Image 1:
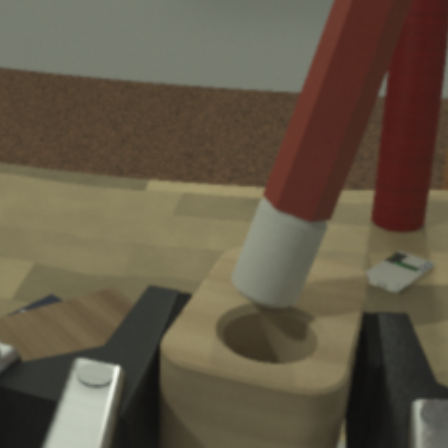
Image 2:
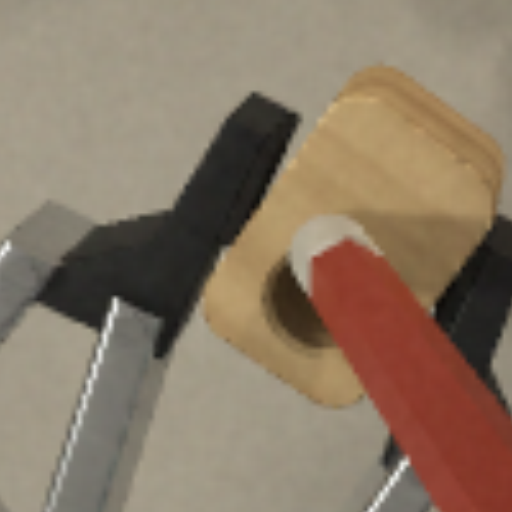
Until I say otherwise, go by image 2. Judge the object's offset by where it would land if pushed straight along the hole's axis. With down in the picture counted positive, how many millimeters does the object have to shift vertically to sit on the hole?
6.7 mm
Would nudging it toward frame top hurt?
Yes
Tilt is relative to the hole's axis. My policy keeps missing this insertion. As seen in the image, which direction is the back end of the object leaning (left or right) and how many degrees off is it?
Right, 15.4 degrees
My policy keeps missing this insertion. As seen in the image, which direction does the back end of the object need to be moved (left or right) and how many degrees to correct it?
Left, 15.4 degrees
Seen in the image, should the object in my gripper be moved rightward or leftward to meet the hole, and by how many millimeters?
Leftward, 1.3 mm
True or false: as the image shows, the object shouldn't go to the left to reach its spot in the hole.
False
